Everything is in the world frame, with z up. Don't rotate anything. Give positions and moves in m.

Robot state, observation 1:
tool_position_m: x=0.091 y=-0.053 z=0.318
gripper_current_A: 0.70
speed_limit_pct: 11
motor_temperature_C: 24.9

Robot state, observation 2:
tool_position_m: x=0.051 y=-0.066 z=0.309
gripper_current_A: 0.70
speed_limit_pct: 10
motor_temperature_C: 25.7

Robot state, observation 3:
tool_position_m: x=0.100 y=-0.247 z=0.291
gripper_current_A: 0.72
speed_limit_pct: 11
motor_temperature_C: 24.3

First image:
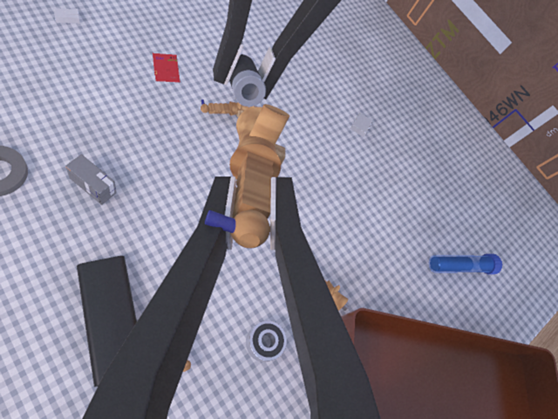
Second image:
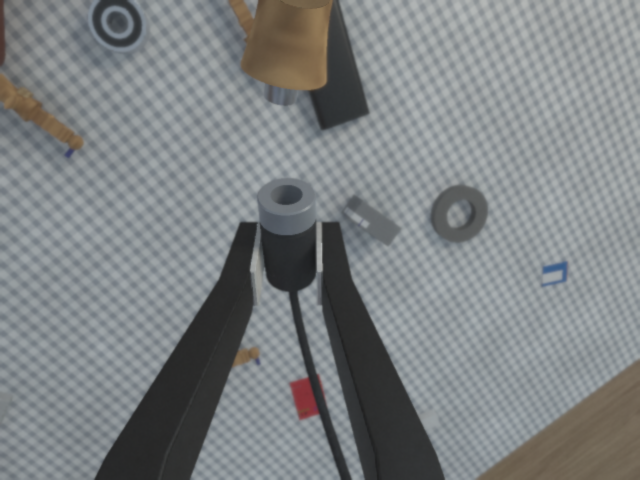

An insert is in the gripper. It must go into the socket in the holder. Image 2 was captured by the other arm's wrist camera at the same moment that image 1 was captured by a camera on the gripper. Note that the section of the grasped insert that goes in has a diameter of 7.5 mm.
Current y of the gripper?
-0.247 m

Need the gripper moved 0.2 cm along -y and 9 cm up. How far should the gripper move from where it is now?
x=0.000 y=-0.002 z=0.090
